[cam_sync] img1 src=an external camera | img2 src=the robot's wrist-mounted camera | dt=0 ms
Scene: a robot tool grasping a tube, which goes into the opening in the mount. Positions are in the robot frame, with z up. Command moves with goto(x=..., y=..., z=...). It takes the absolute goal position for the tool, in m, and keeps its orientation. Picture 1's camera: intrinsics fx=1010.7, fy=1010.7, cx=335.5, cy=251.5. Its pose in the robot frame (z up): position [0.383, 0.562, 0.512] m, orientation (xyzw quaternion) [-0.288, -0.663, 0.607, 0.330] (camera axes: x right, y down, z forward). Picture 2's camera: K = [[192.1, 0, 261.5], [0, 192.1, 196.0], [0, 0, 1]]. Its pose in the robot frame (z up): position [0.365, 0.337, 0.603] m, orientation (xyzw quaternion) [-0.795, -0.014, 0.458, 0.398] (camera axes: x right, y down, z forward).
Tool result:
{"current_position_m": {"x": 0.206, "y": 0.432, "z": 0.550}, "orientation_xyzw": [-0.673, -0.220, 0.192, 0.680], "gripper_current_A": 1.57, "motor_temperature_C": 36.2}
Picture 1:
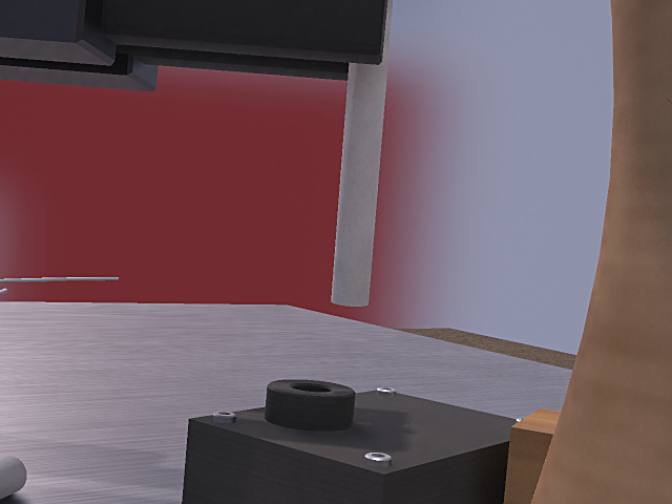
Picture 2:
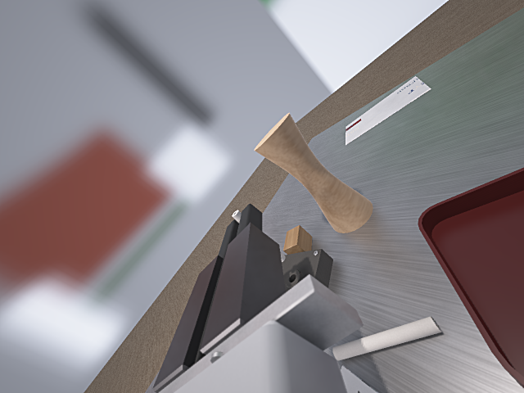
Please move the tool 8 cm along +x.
goto(x=0.286, y=0.432, z=0.550)
